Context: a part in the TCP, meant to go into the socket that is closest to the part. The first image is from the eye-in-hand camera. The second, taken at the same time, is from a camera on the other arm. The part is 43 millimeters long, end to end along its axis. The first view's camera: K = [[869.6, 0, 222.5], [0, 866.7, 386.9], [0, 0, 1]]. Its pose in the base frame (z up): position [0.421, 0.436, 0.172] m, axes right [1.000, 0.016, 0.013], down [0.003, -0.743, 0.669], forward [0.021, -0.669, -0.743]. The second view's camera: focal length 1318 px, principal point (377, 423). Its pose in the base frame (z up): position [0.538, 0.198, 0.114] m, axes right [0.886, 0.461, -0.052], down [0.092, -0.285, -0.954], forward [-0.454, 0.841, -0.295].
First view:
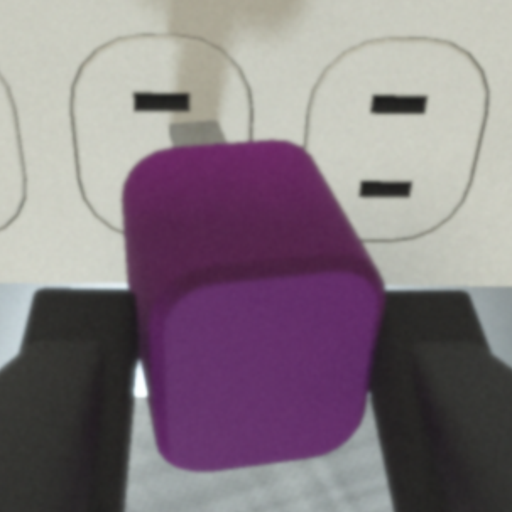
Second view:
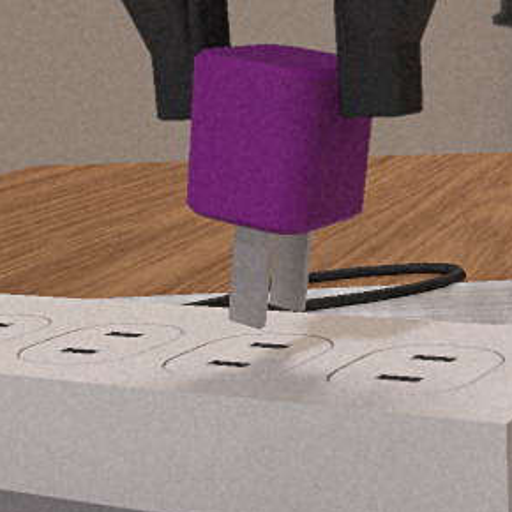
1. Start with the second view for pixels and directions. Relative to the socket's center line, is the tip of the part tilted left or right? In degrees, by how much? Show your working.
Tip at (267, 316)
30 mm back along its center line: (282, 137)
If it were straight, that would be at (253, 134)
The difference has a component of 28.6 px right
At about 6.26 px/mm, that's 28.6 / 6.26 = 4.6 mm
Its back end leans asin(4.6 / 30) = 9° that way, so its tip points left
So: Left, 9 deg
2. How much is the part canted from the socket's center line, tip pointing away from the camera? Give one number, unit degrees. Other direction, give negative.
6
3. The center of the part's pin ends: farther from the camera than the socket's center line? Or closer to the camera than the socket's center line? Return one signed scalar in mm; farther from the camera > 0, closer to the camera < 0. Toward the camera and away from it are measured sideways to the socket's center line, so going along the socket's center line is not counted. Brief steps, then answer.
The second view: tip at (267, 316), socket at (249, 354)
The first view: tip at (193, 171), socket at (163, 146)
Let g be the gap along the axis, d the offset away from the second view's camera, and s the offset to the right in the second view
s ≈ 3.5 mm
In the second view it looks 6.1 mm out along the axis: 0.97 g + 0.24 d = 6.1
In the first view it looks 2.8 mm out along the axis: 0.45 g - 0.69 d - 0.57 s = 2.8
Solving: g = 6.9 mm, d = -2.5 mm
So: -2.5
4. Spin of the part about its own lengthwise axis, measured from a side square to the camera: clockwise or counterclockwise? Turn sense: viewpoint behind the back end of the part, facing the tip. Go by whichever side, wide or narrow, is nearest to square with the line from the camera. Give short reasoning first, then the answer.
Across its tip, its midline runs from (251, 311) to (283, 320)
Square to the camera, that would run from (248, 314) to (286, 318)
So it's rolled about 31° clockwise
So: Clockwise
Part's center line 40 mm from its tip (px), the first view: (262, 363)
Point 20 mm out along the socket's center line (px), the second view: (239, 237)
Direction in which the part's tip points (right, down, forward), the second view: [-0.11, 0.92, 0.37]
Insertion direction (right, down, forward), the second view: [0.05, 0.95, 0.30]
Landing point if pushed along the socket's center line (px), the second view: (270, 356)
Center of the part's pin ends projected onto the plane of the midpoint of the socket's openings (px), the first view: (193, 147)
